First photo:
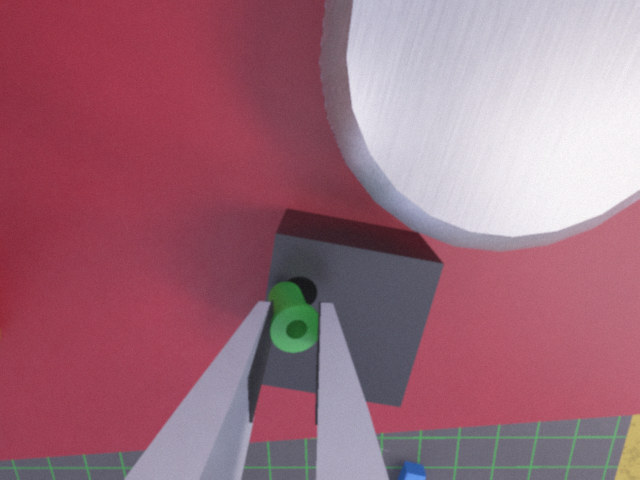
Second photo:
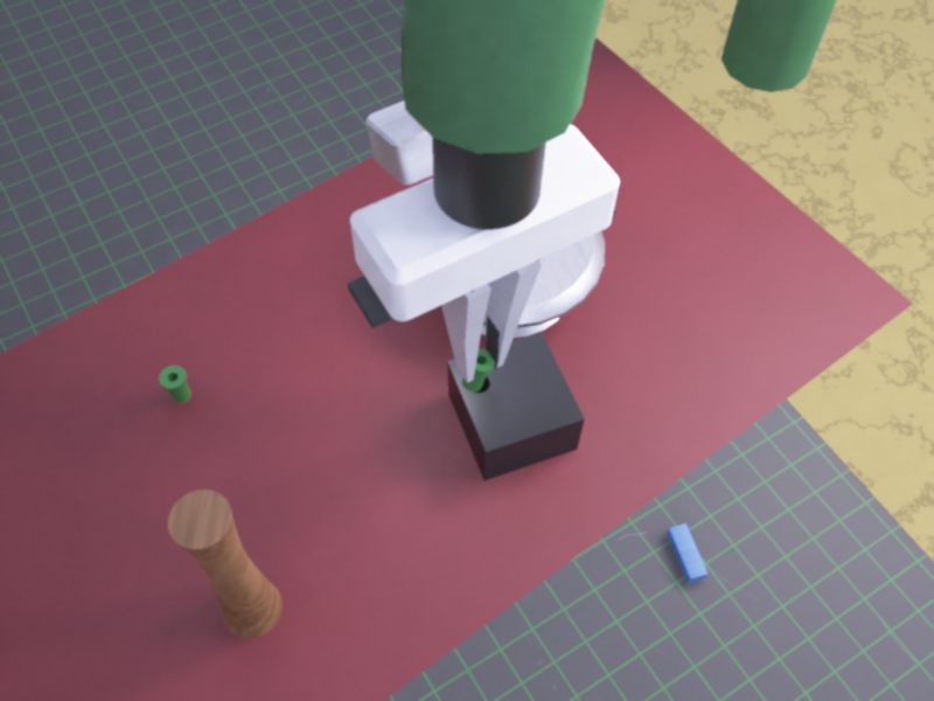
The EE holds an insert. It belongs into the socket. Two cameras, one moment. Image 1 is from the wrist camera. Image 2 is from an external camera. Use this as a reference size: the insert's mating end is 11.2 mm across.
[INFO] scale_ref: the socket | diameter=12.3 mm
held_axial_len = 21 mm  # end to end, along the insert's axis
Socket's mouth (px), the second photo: [479, 383]
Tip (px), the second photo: [471, 383]
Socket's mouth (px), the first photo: [299, 292]
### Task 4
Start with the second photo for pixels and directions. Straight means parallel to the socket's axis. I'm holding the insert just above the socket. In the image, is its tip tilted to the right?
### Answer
No
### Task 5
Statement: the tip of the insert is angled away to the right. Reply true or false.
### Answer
false
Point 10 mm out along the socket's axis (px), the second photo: [479, 374]
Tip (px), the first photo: [284, 297]
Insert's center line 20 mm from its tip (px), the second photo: [480, 361]
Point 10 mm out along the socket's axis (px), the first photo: [297, 305]
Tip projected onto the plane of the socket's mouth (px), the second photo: [471, 387]
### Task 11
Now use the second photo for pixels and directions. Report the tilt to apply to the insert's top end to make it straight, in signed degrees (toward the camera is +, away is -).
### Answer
+8°
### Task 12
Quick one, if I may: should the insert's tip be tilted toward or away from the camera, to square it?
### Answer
Away
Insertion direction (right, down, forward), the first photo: [0.01, -0.30, 0.95]
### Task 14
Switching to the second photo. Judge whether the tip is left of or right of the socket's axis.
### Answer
Left
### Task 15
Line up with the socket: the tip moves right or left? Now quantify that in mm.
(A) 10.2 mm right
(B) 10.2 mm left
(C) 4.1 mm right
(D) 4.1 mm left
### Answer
C
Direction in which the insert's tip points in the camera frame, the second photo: [-0.23, 0.61, 0.75]
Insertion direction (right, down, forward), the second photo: [-0.01, 0.53, 0.85]
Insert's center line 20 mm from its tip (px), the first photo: [295, 327]
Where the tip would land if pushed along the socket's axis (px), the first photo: [286, 291]
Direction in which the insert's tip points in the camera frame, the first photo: [-0.24, -0.30, 0.92]
